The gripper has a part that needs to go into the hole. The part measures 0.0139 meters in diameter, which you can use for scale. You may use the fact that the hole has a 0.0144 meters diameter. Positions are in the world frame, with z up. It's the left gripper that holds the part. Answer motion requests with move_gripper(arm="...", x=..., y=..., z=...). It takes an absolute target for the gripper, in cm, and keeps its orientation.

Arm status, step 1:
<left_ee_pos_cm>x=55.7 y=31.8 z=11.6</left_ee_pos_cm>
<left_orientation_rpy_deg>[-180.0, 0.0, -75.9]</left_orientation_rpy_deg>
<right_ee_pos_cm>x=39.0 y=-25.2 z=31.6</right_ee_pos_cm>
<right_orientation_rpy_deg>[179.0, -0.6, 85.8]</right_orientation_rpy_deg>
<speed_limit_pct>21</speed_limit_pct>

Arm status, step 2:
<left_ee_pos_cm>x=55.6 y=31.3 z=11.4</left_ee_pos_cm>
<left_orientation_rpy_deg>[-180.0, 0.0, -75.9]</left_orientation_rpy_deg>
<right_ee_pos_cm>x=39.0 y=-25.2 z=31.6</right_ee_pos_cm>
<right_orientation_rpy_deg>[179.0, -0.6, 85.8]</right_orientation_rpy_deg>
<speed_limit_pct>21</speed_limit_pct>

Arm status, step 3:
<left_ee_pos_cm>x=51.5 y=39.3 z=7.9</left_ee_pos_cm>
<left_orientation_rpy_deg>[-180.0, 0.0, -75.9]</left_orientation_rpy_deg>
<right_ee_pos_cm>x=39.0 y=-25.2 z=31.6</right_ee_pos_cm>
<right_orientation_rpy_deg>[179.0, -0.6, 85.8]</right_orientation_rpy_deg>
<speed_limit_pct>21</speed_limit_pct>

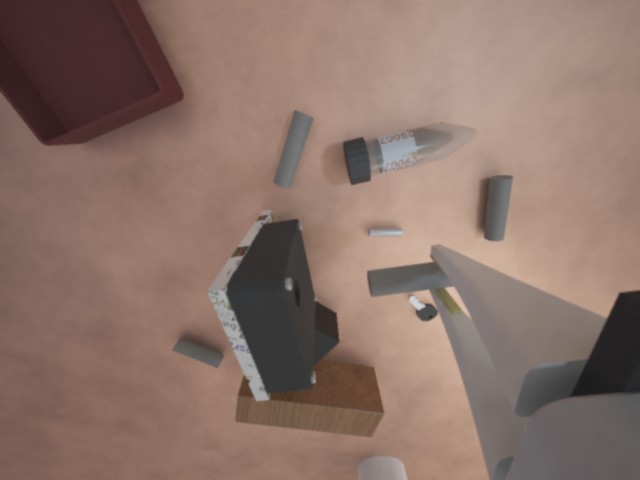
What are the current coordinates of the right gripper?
x=39.0 y=-25.2 z=31.6
